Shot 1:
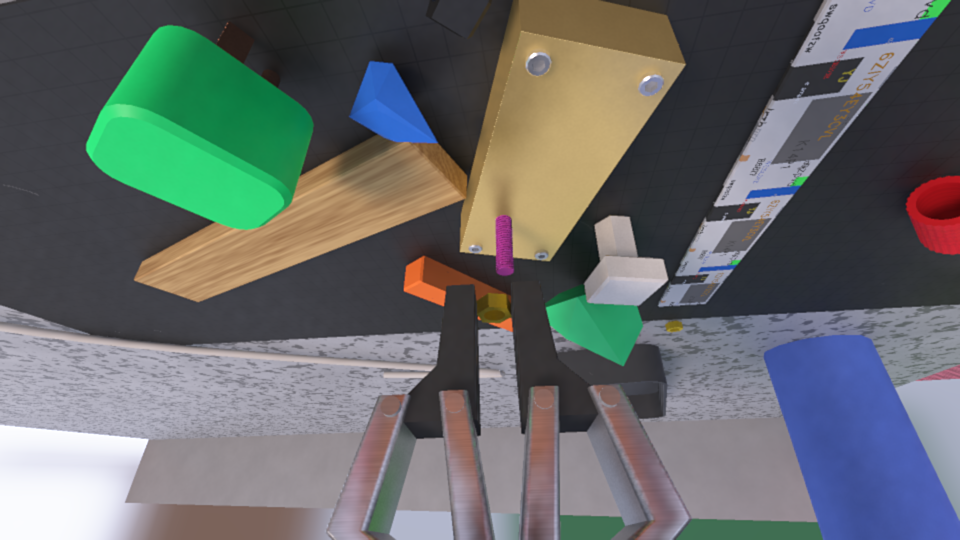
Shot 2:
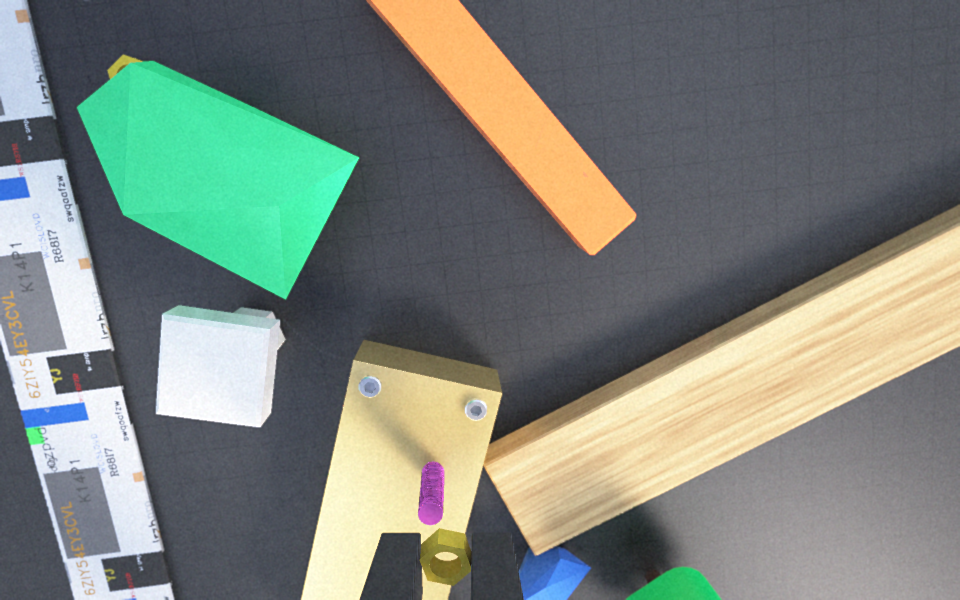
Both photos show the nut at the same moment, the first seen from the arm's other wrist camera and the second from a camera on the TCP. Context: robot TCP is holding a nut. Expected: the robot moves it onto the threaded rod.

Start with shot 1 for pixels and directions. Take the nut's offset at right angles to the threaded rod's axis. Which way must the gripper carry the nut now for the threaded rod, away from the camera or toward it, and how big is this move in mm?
Away from the camera, 1.4 mm.

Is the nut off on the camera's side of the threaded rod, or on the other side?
the camera's side

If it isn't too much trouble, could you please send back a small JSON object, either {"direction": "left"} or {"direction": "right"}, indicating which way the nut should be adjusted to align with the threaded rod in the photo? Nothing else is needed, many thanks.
{"direction": "right"}

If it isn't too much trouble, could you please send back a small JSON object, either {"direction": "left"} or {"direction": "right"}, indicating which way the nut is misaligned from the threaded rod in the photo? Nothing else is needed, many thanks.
{"direction": "left"}

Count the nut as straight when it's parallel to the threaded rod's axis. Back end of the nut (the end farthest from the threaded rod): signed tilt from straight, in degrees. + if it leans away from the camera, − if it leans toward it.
-7.4°

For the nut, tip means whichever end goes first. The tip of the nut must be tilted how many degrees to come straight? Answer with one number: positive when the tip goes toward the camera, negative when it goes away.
+7.4°
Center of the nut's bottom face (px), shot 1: (493, 301)
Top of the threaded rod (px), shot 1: (505, 271)
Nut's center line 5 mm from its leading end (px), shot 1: (494, 315)
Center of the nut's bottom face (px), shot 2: (446, 548)
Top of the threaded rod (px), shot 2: (430, 514)
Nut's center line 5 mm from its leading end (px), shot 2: (445, 564)
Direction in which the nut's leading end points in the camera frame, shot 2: [0.00, -0.33, 0.94]
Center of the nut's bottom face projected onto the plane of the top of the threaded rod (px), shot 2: (447, 519)
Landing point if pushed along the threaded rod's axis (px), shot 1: (493, 269)

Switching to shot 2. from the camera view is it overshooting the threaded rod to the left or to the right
to the right
